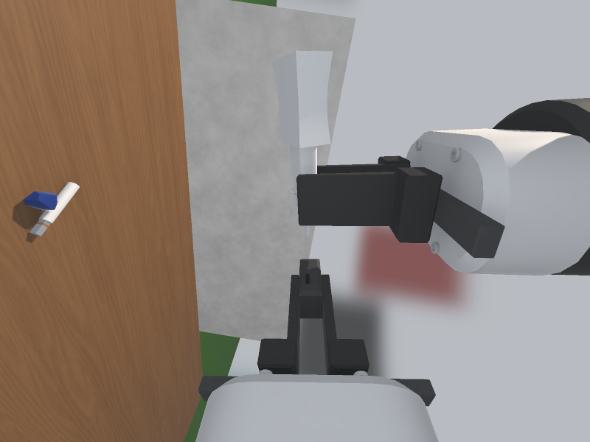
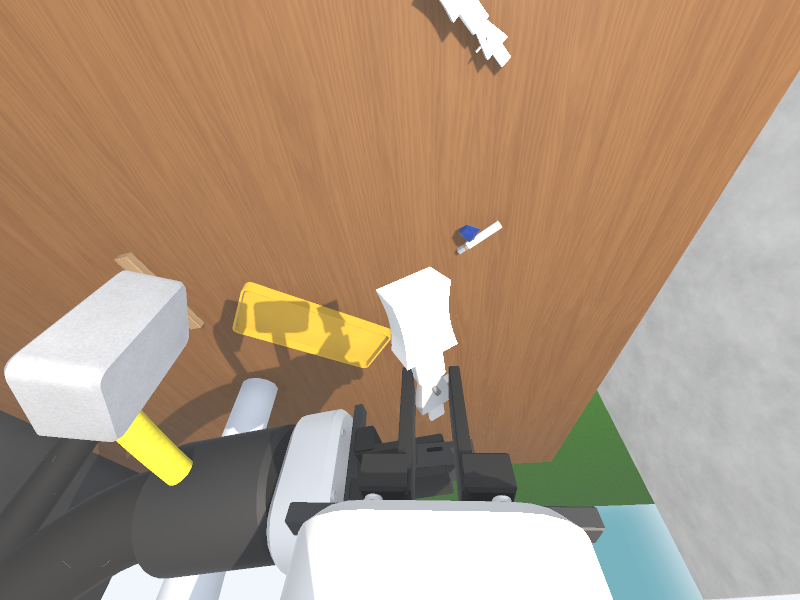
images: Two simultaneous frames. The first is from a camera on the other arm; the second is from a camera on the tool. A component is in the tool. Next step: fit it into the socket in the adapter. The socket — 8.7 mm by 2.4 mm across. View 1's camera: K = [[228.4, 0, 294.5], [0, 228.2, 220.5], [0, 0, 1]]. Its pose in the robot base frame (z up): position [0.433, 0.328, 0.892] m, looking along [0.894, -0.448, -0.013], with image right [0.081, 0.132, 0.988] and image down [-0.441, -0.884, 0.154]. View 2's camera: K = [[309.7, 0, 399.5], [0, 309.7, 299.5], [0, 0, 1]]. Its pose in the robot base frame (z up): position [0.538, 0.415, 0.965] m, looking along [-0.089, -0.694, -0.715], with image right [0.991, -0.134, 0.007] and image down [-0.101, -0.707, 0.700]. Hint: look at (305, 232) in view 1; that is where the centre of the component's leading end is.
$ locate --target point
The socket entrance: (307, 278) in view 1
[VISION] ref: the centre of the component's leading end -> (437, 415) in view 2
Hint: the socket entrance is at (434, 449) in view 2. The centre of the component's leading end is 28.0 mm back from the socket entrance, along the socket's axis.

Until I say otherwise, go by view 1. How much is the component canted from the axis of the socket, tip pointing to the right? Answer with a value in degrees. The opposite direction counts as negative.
0
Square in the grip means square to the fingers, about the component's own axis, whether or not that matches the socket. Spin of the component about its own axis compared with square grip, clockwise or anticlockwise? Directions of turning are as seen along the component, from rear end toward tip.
anticlockwise
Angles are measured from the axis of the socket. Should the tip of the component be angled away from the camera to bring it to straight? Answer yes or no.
no
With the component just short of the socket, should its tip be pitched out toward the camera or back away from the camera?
Out toward the camera
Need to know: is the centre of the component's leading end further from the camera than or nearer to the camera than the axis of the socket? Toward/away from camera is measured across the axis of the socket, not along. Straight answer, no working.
further
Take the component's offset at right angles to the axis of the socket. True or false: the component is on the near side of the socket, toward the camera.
False
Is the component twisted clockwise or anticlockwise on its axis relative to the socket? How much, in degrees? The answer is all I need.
anticlockwise, 27 degrees
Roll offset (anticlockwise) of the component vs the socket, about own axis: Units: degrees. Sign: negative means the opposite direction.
27
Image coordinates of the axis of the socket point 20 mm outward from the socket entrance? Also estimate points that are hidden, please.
(306, 248)
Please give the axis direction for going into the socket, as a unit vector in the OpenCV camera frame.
[0.05, 0.90, 0.44]
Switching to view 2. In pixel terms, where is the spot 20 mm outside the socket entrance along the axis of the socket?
(431, 426)
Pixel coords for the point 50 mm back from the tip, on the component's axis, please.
(422, 338)
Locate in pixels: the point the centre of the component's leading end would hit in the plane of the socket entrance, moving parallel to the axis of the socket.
(440, 448)
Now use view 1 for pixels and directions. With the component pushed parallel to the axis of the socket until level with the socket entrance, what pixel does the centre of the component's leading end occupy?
(307, 275)
